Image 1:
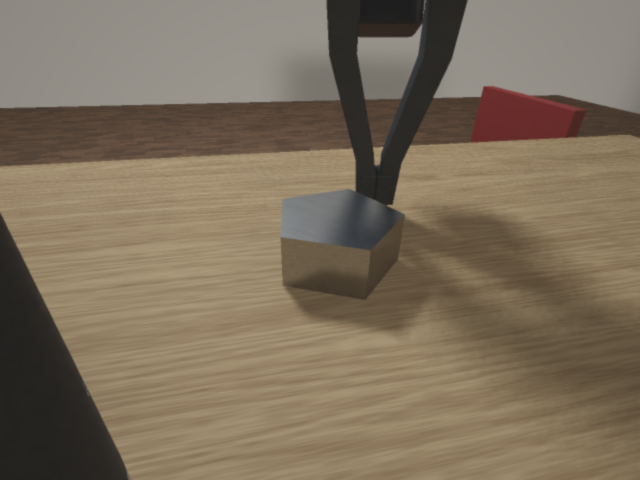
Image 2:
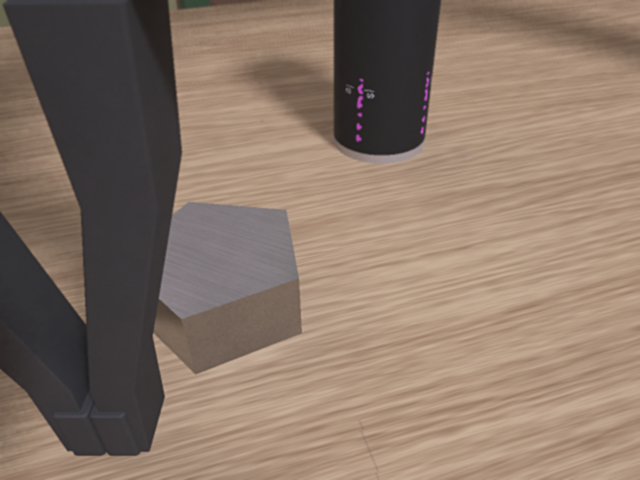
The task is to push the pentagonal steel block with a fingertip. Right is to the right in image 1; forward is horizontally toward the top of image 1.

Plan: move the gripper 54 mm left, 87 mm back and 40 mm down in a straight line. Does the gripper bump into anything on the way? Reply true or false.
true
